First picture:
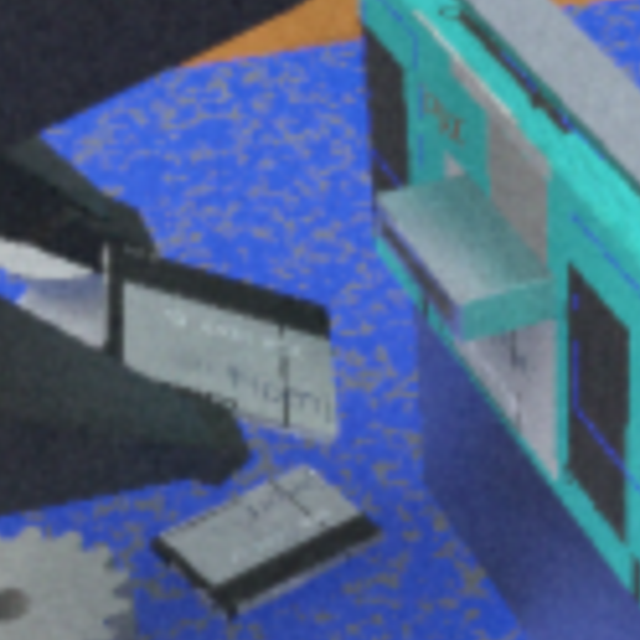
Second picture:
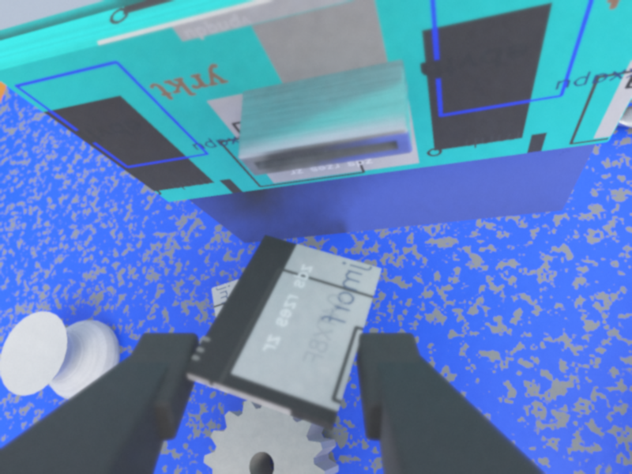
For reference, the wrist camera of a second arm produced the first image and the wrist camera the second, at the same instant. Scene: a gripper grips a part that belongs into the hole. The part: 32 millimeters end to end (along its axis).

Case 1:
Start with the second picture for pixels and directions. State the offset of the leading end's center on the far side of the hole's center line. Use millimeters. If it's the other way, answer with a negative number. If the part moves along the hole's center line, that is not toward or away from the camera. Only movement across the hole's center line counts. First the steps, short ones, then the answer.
The second picture: leading end at (321, 254), hole at (324, 155)
The first picture: leading end at (330, 373), hole at (415, 268)
Let g be the gap along the axis, d the offset away from the second picture's camera, and s the offset to the right in the second picture
s ≈ -0.4 mm
In the second picture it looks 19.1 mm out along the axis: 0.86 g + 0.51 d = 19.1
In the first picture it looks 11.2 mm across the axis (down is positive): 0.62 d + 0.78 s = 11.2
Solving: g = 11.2 mm, d = 18.6 mm
Answer: 18.6
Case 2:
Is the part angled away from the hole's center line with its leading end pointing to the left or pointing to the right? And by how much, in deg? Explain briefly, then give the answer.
Leading end at (321, 254)
30 mm back along its center line: (261, 388)
If it were straight, that would be at (321, 417)
The difference has a component of 55.9 px to the left
At about 6.11 px/mm, that's 55.9 / 6.11 = 9.1 mm
Its rear end leans asin(9.1 / 30) = 18° that way, so its leading end points to the right
Answer: Right, 18°
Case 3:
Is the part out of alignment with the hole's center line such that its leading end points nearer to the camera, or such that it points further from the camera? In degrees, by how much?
Further, 25°
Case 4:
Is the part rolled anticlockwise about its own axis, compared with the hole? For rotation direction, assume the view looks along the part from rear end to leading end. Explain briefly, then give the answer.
Across its leading end, its midline runs from (265, 237) to (380, 271)
Matched to the hole, that would run from (267, 249) to (381, 258)
So it's rolled about 17° clockwise
Answer: No
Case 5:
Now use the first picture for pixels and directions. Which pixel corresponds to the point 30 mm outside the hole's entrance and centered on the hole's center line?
(195, 324)
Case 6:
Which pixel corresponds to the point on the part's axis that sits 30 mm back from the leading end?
(119, 315)
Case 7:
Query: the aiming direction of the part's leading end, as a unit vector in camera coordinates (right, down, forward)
[0.81, 0.24, 0.54]
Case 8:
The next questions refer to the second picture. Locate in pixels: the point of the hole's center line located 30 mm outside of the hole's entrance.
(324, 336)
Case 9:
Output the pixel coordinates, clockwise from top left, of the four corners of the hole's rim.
(253, 162), (396, 140), (398, 149), (259, 170)
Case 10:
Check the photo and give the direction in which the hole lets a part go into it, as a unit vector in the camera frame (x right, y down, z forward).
[0.00, -0.93, 0.36]
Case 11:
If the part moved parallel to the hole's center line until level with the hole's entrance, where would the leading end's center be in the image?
(321, 202)
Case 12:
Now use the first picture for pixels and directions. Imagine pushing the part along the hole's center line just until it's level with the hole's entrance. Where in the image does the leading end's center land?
(406, 353)
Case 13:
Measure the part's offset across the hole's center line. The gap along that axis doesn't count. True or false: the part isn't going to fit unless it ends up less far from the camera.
True
